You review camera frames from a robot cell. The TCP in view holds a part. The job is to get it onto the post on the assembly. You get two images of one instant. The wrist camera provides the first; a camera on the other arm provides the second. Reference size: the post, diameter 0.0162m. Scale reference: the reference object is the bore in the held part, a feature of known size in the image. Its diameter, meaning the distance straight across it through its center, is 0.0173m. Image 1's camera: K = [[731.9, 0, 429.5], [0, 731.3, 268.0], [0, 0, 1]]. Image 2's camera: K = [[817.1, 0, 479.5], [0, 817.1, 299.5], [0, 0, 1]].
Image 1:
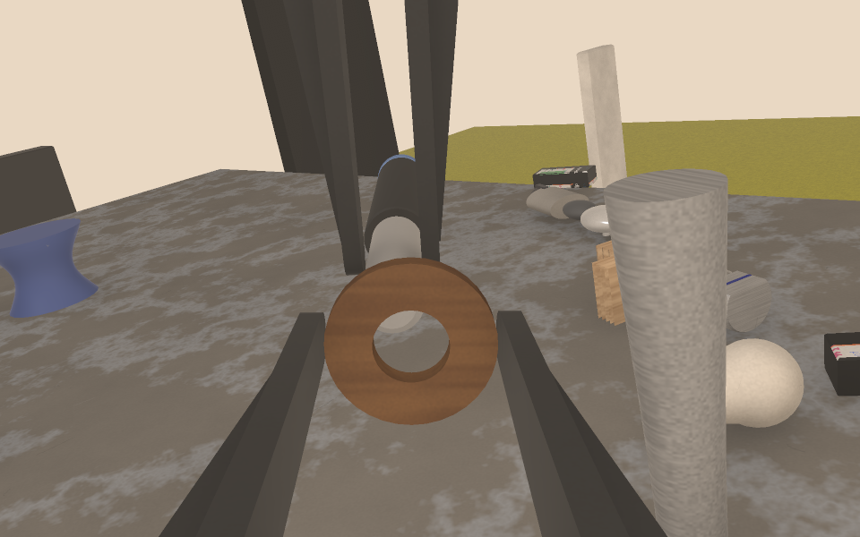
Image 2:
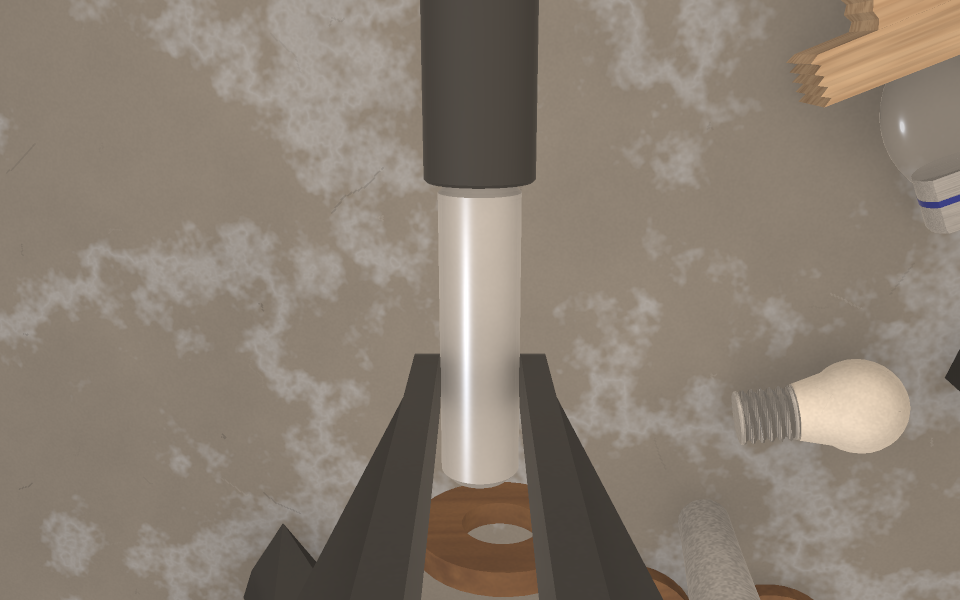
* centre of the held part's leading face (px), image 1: (411, 337)
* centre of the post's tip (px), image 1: (391, 305)
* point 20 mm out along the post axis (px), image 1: (389, 337)
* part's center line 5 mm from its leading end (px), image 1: (411, 346)
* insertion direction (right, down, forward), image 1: [-0.02, -0.30, 0.95]
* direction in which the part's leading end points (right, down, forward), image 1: [-0.01, -0.29, 0.96]
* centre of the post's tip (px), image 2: (480, 474)
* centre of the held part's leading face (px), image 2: (501, 522)
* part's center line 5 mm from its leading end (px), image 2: (500, 542)
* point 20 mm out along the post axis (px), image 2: (480, 557)
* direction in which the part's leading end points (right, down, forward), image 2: [0.01, -0.97, -0.26]
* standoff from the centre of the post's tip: 13.4 mm
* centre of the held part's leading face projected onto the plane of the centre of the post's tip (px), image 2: (501, 467)
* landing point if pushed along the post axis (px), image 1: (411, 316)
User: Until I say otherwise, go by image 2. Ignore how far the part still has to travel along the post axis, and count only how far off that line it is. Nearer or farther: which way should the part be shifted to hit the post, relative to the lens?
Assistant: Nearer
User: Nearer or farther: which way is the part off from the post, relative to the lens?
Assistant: Farther
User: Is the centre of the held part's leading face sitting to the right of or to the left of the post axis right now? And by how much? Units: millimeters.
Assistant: 4.6 mm right
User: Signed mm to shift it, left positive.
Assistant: 4.6 mm
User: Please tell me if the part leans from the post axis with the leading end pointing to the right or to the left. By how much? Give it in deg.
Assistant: 1° right
